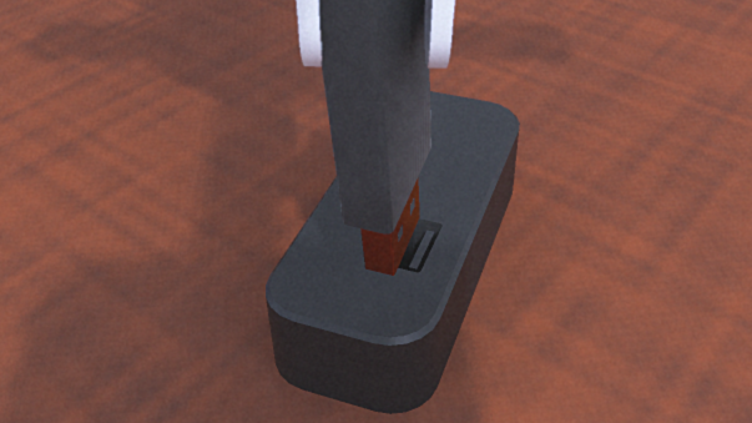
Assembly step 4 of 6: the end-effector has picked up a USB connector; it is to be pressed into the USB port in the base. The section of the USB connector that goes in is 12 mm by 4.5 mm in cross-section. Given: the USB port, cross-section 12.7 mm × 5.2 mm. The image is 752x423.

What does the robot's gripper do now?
Tilt the USB connector's top 2° to the right and 7° away from the viewer, pivoting on its leading end. Move the USB connector 4 mm to the right and 13 mm away from the viewer. Then push it straight in.

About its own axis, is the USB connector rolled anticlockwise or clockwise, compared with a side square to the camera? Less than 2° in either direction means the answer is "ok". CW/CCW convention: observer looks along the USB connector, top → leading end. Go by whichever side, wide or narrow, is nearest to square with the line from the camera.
Clockwise

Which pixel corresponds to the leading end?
[393, 242]

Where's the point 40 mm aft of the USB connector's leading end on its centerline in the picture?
[375, 10]

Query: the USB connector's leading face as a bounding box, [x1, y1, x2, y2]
[364, 210, 420, 277]

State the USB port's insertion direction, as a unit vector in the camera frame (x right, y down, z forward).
[0.02, 0.79, 0.61]

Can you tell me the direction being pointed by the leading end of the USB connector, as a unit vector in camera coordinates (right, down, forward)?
[0.06, 0.71, 0.71]

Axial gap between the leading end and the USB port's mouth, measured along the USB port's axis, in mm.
12 mm

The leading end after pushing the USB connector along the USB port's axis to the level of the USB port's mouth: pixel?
[393, 299]

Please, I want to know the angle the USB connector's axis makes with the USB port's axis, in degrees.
8°
